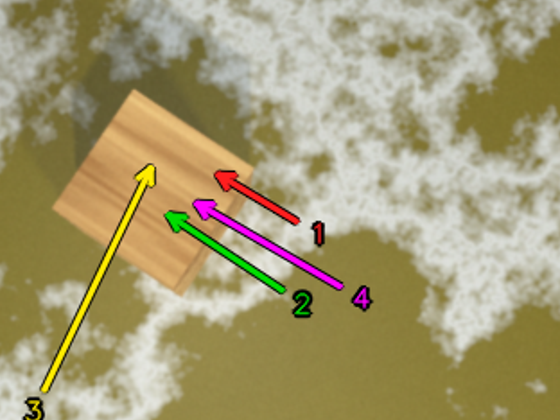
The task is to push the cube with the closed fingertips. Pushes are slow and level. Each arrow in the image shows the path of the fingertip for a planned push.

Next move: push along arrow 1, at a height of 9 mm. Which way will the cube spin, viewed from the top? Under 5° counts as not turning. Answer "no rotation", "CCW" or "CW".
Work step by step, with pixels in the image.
The push goes from (296, 221) to (218, 174).
In the image, it goes mostly left.
The center of mass is at (159, 202). Projected to the push's height, it's at (162, 209).
The push's line passes above the center of mass.
Pushing left, above the center of mass, turns it counterclockwise.
Answer: CCW
